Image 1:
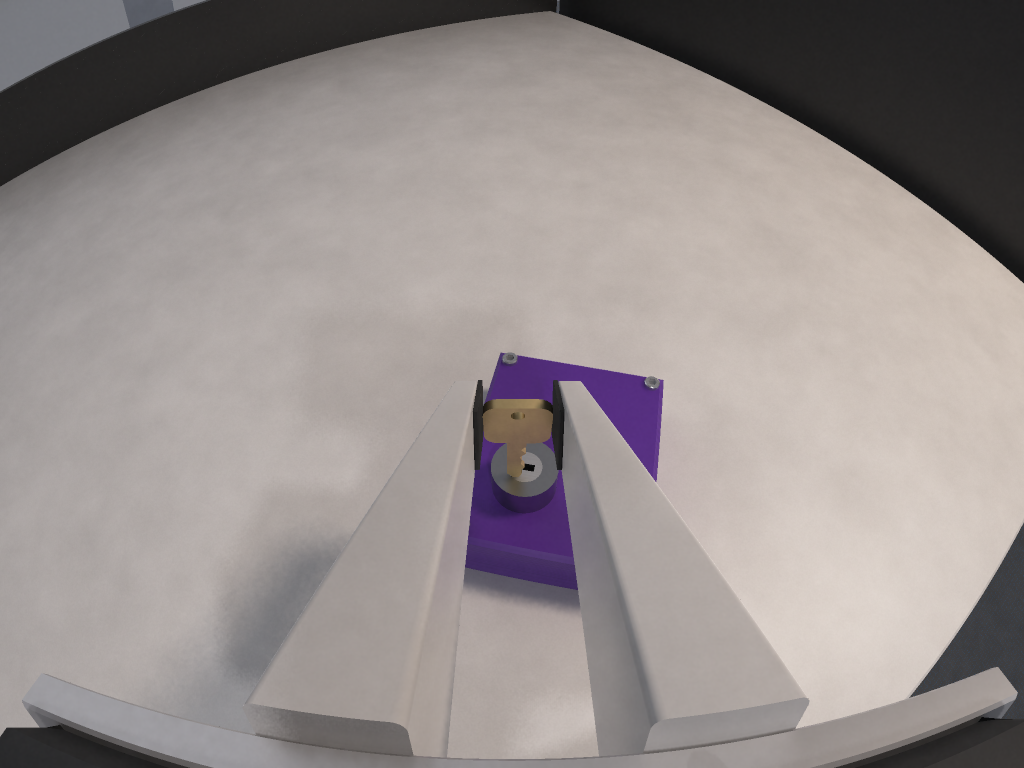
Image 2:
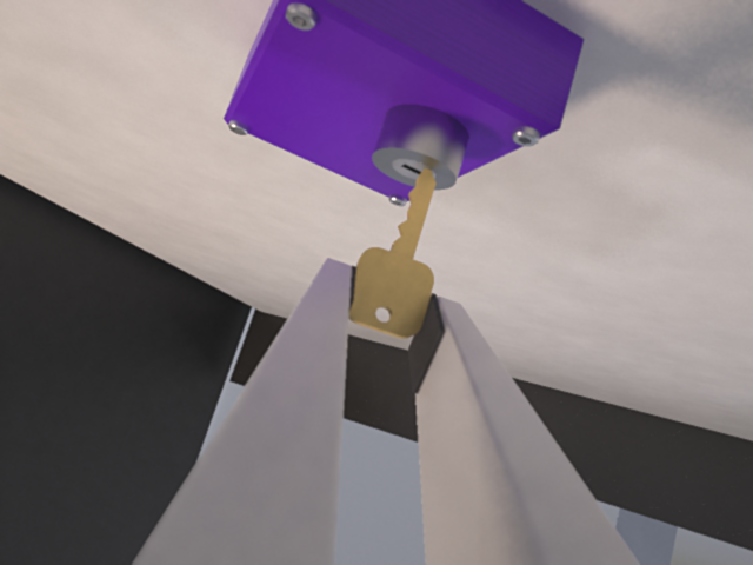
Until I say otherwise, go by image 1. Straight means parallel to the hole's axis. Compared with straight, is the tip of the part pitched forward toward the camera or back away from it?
The tip is pitched back away from the camera.
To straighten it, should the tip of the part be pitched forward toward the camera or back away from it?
The tip should be pitched forward toward the camera.
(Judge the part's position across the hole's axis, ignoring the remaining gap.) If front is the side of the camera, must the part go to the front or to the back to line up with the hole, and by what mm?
To the back, 3 mm.
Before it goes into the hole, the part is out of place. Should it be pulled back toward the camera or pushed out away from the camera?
Pushed out
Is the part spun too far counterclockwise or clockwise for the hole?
Counterclockwise
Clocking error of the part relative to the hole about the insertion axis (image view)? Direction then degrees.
CCW 13 deg
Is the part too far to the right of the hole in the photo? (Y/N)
N
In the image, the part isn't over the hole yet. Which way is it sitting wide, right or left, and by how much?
Left, 3 mm
